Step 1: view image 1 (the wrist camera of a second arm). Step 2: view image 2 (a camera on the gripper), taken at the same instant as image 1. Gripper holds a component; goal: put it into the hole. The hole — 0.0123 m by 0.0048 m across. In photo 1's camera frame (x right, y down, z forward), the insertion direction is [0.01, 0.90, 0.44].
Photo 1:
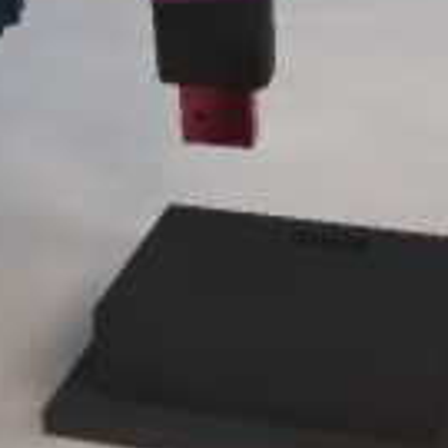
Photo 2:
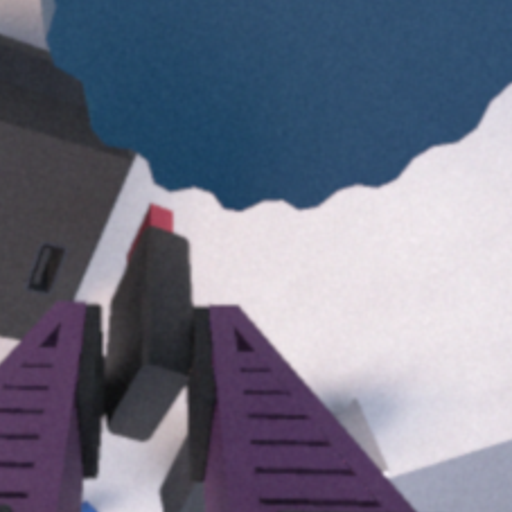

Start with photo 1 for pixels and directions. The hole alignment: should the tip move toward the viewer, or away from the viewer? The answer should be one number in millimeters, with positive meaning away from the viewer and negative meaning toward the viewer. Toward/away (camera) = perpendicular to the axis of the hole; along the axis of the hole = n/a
-17.0
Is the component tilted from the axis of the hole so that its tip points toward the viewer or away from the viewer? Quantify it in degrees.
10.4 degrees away
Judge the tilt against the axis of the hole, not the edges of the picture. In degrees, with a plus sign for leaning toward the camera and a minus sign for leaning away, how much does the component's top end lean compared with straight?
+10.4°
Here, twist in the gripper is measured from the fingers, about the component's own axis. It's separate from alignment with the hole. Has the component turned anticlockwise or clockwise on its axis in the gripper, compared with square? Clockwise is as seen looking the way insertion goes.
Clockwise
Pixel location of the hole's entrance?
(328, 242)
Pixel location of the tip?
(220, 139)
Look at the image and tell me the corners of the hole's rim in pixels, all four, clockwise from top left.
(293, 231), (370, 240), (364, 253), (286, 244)
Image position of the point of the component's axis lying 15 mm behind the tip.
(216, 59)
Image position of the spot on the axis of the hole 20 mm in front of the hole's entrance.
(334, 123)
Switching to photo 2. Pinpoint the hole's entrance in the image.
(46, 269)
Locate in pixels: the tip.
(149, 233)
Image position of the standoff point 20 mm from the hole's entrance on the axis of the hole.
(51, 339)
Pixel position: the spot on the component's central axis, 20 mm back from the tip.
(147, 302)
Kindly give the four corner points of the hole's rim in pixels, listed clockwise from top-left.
(42, 243), (66, 248), (48, 293), (26, 288)
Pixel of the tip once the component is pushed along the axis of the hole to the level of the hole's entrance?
(140, 200)
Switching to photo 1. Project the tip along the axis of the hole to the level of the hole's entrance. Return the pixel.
(219, 196)
